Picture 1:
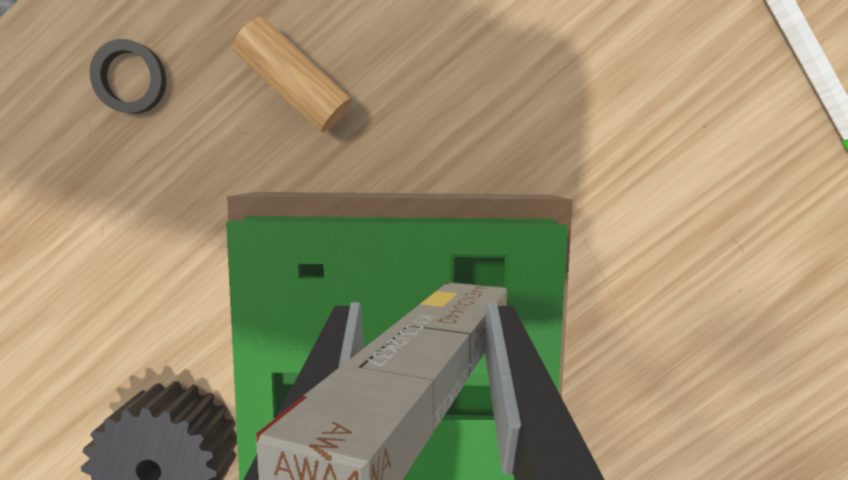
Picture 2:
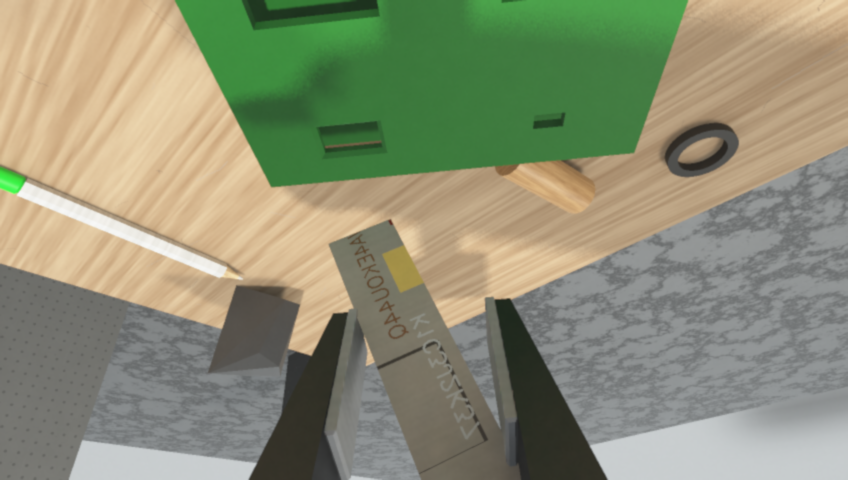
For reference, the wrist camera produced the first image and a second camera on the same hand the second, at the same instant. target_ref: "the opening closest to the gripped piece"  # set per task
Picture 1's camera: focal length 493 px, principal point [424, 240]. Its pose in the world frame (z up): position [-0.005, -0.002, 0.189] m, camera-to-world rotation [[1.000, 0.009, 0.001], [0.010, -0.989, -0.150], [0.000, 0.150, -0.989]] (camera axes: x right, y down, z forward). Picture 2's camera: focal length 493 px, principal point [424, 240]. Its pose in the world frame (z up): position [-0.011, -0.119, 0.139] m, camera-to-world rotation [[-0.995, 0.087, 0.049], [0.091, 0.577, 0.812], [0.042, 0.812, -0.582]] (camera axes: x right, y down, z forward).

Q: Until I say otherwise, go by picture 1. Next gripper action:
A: Swing the gripped piece's back end 21 degrees right, pivoting on its tip. Move the gripped piece 0.42 cm right. Then slide it straight in.

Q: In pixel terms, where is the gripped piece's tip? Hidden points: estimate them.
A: [476, 300]

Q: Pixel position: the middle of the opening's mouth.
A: [479, 272]

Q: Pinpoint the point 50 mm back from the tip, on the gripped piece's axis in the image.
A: [384, 400]

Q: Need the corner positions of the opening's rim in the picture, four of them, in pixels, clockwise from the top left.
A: [454, 257], [505, 258], [504, 287], [453, 287]

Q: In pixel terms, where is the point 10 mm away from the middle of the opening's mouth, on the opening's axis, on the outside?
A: [483, 280]

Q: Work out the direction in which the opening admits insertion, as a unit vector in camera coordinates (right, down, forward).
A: [0.00, -0.15, 0.99]

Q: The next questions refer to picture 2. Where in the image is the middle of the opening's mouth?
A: [349, 140]

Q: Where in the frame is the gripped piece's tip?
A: [362, 240]

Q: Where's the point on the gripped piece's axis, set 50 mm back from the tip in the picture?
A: [464, 464]

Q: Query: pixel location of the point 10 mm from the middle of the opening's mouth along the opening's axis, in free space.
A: [348, 169]

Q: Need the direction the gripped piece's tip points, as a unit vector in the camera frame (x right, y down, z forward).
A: [-0.39, -0.71, 0.59]

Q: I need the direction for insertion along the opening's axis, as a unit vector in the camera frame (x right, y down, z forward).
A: [-0.04, -0.81, 0.58]

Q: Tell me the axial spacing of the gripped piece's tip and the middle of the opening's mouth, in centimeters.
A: 3.15 cm

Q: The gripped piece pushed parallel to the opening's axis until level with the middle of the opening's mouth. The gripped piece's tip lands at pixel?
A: [366, 139]

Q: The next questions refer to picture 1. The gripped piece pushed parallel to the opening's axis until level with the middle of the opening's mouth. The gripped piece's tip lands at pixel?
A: [465, 271]

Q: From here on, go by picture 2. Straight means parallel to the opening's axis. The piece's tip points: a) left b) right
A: a
